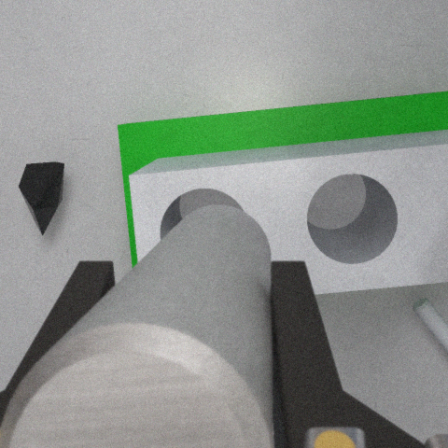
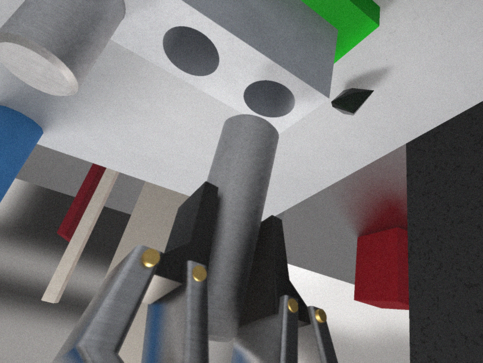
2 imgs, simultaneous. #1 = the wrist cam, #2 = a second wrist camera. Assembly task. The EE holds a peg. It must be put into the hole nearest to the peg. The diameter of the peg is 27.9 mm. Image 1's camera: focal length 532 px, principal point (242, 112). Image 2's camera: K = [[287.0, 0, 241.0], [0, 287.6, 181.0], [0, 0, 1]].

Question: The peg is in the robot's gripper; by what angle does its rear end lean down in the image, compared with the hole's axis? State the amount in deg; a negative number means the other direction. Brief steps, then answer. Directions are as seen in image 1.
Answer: Tip at (219, 256)
50 mm back along its center line: (191, 322)
If it were straight, that would be at (202, 338)
The difference has a component of 15.5 px up in the image
At about 5.72 px/mm, that's 15.5 / 5.72 = 2.7 mm
Its rear end leans asin(2.7 / 50) = 3° that way, so its tip points down in the image
=> -3

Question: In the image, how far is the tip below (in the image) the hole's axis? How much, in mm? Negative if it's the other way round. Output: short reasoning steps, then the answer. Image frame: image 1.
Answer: Tip at (219, 256), hole at (204, 233)
Gap along the axis ≈ 23.1 mm
Pushed straight in, it lands at (223, 234)
Its miss has a component of 1.4 px down in the image
Scale that way ≈ 3.2 px/mm
Offset = 1.4 / 3.2 = 0.4 mm
=> 0.4

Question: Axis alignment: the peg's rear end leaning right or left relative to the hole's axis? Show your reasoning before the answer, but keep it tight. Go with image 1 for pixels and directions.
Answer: Tip at (219, 256)
50 mm back along its center line: (191, 322)
If it were straight, that would be at (202, 338)
The difference has a component of 10.3 px left
At about 5.75 px/mm, that's 10.3 / 5.75 = 1.8 mm
Its rear end leans asin(1.8 / 50) = 2° that way, so its tip points right
=> Left
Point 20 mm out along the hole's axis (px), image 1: (198, 251)
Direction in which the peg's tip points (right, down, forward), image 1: [0.05, 0.04, 1.00]
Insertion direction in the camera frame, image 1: [0.02, -0.02, 1.00]
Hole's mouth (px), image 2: (268, 100)
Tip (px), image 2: (251, 129)
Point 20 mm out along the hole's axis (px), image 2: (261, 130)
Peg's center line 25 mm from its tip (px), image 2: (240, 174)
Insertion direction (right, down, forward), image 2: [0.23, -0.88, 0.42]
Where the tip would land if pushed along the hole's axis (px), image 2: (261, 93)

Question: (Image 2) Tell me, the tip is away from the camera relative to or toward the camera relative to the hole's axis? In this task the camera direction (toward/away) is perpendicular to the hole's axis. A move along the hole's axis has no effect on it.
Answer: Toward

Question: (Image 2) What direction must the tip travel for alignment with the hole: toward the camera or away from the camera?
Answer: Away
